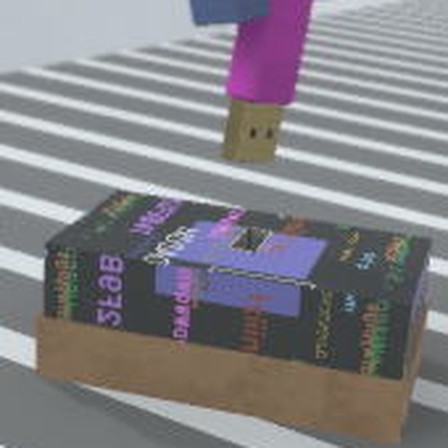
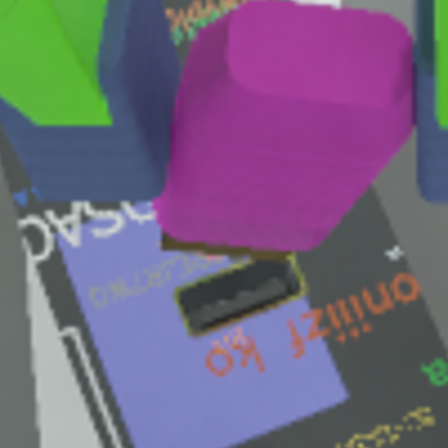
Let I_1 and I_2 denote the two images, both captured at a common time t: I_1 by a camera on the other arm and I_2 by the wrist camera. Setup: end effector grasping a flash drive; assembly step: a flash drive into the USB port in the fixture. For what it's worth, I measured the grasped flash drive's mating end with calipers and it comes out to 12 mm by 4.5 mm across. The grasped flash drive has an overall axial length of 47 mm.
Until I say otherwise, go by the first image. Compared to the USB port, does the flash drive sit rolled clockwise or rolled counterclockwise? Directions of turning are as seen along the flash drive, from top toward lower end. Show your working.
Across its lower end, its midline runs from [238, 156] to [255, 162]
Matched to the USB port, that would run from [236, 156] to [258, 161]
So it's rolled about 25° clockwise
Final answer: clockwise

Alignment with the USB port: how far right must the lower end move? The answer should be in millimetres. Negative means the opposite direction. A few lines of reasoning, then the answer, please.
Lower end at [247, 159], USB port at [251, 239]
Gap along the axis ≈ 16.6 mm
Pushed straight in, it lands at [241, 237]
Its miss has a component of 10.2 px left
Scale that way ≈ 4.95 px/mm
Offset = 10.2 / 4.95 = 2.1 mm
Final answer: 2.1

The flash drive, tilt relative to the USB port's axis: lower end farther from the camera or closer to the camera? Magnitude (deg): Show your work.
If it were straight, the flash drive would be seen about 74° from end-on
It's seen about 81° from end-on
Its top leans 81 - 74 = 7° farther from the camera, so its lower end points closer to the camera
Final answer: closer, 7 deg

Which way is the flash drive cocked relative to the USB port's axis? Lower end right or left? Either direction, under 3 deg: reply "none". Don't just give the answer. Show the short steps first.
Lower end at [247, 159]
30 mm back along its center line: [276, 8]
If it were straight, that would be at [258, 7]
The difference has a component of 18.3 px right
At about 5.24 px/mm, that's 18.3 / 5.24 = 3.5 mm
Its top leans asin(3.5 / 30) = 7° that way, so its lower end points left
Final answer: left
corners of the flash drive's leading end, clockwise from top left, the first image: [219, 156], [257, 156], [274, 162], [236, 162]
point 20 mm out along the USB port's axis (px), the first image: [258, 144]
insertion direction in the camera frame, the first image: [-0.09, 0.95, 0.29]
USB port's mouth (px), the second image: [239, 292]
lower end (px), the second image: [224, 233]
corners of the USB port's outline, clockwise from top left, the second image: [175, 292], [285, 249], [303, 292], [192, 335]
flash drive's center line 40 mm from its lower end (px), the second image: [300, 90]
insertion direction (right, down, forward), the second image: [-0.11, 0.38, 0.92]
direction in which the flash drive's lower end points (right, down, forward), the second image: [-0.28, 0.36, 0.89]
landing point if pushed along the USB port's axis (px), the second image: [232, 273]
